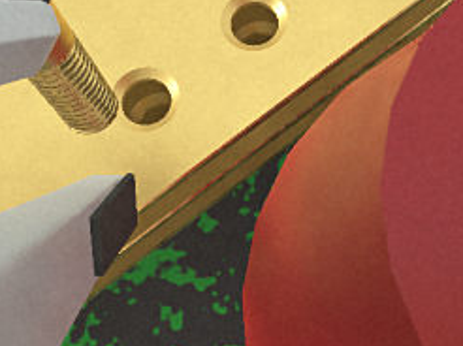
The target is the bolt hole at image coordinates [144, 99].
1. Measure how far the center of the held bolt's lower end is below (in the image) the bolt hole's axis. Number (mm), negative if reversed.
+11
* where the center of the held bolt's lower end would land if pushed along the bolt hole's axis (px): (124, 148)

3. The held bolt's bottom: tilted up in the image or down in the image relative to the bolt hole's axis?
down

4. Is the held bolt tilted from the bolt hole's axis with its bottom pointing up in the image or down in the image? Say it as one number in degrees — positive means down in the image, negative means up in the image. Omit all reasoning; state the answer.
+6
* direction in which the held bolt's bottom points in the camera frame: [0.05, 0.40, 0.92]
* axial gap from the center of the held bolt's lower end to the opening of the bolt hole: 21 mm
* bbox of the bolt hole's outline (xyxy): [119, 75, 170, 122]
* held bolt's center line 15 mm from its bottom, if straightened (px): (62, 75)

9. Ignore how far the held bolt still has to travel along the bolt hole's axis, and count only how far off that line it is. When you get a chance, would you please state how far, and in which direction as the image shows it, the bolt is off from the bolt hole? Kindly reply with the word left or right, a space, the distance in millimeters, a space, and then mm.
left 3 mm
